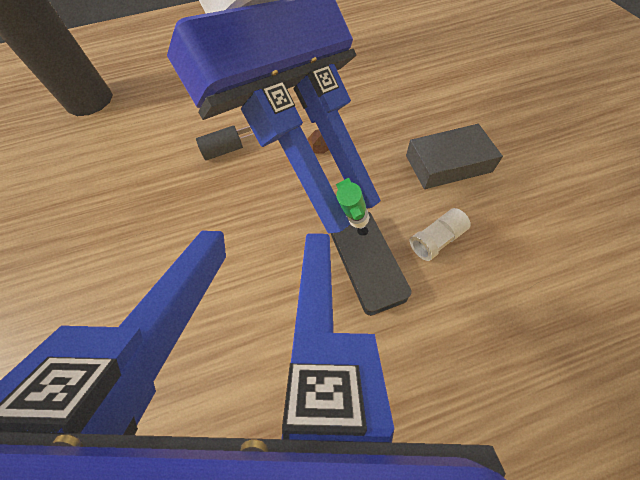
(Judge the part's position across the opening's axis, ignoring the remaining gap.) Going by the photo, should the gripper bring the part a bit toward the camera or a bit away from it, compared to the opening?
A bit away from the camera, 4 mm.

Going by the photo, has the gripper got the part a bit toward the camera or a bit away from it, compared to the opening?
A bit toward the camera, 4 mm.

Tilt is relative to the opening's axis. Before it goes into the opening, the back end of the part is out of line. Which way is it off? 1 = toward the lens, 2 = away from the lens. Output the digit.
1

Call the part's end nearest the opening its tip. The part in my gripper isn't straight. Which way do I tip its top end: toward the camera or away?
Away from the camera.

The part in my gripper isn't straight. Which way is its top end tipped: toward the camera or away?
Toward the camera.

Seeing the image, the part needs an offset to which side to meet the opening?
The right

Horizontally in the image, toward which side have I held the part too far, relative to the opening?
The left.

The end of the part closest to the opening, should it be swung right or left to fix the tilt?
It should be swung left.

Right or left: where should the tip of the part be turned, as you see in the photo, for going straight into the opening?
left

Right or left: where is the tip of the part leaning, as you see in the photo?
right
